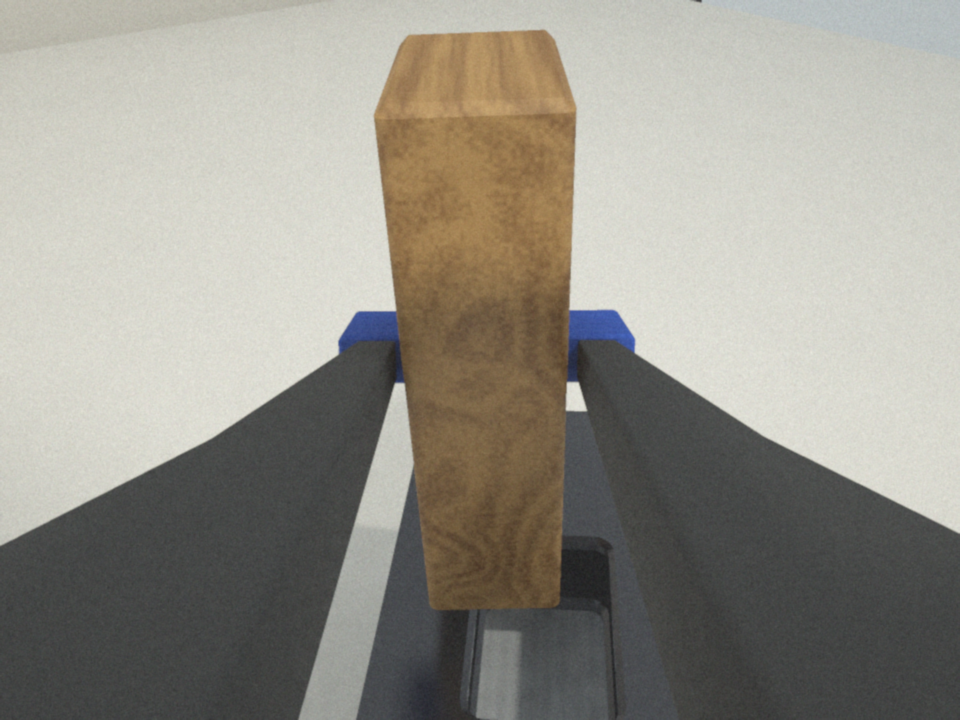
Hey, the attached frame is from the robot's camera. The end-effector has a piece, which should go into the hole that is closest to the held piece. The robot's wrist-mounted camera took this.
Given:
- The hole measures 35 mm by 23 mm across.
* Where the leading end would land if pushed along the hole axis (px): [494, 561]
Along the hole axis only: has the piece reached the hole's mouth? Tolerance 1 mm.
No
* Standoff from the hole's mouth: 7 mm
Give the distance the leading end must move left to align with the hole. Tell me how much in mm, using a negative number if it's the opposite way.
-8
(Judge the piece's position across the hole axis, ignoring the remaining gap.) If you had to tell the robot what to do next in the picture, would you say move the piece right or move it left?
I'd say move it right.
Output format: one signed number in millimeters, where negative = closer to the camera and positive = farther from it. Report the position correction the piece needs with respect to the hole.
-12
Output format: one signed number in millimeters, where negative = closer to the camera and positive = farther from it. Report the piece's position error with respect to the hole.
12
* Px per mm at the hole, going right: 6.0
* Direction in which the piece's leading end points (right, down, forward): [0.04, 0.82, 0.57]
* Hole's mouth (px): [543, 618]
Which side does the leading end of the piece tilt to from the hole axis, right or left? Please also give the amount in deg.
0°
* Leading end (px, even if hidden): [493, 535]
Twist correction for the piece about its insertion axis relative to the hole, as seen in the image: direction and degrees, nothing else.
clockwise 5°
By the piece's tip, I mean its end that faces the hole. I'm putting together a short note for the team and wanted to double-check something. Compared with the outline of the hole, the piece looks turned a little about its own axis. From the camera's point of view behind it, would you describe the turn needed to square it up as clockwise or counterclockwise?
Clockwise
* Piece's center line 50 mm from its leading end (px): [484, 285]
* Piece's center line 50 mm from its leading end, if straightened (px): [484, 285]
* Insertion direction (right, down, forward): [0.04, 0.82, 0.57]
